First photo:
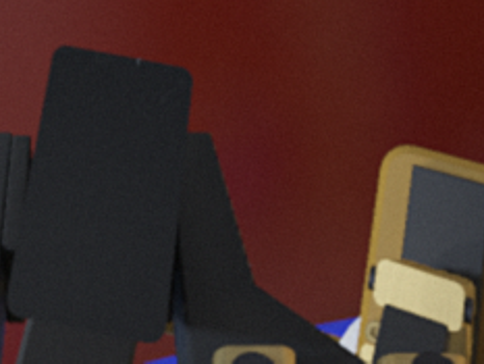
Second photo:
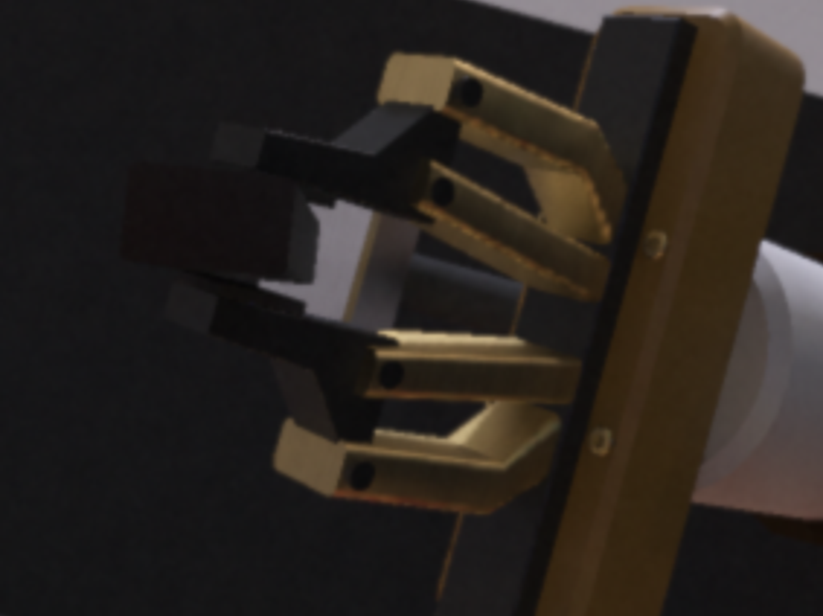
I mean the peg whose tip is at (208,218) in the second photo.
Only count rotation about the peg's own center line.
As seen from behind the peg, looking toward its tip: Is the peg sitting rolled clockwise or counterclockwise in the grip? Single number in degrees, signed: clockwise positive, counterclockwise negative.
+10.0

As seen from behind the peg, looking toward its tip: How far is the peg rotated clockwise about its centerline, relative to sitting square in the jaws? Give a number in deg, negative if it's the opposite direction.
+10.0

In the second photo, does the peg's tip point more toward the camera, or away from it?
toward

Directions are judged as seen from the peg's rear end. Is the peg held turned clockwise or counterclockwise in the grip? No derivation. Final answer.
clockwise
